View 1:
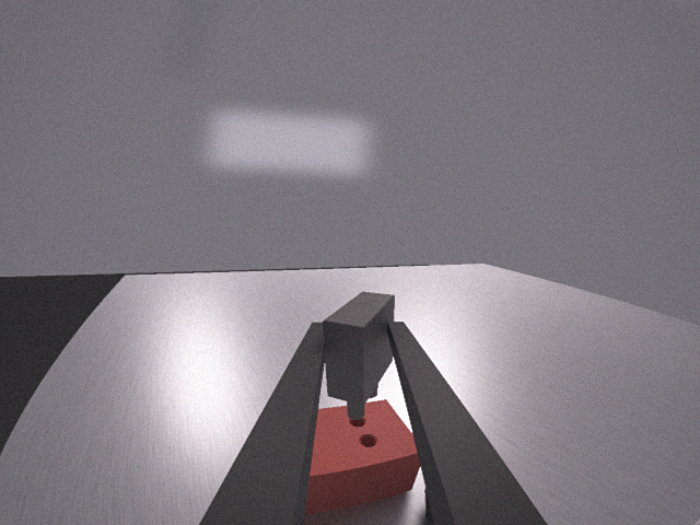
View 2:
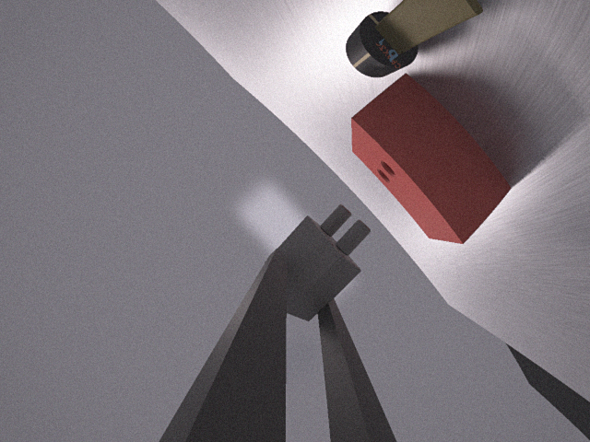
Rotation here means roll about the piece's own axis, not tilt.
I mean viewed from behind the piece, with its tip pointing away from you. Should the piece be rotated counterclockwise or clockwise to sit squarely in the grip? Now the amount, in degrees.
25 degrees counterclockwise

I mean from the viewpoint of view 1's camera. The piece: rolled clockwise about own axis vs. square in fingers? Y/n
Yes

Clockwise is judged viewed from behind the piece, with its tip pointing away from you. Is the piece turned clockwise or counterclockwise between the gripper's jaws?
Clockwise

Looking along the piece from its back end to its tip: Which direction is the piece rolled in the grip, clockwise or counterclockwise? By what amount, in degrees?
25 degrees clockwise
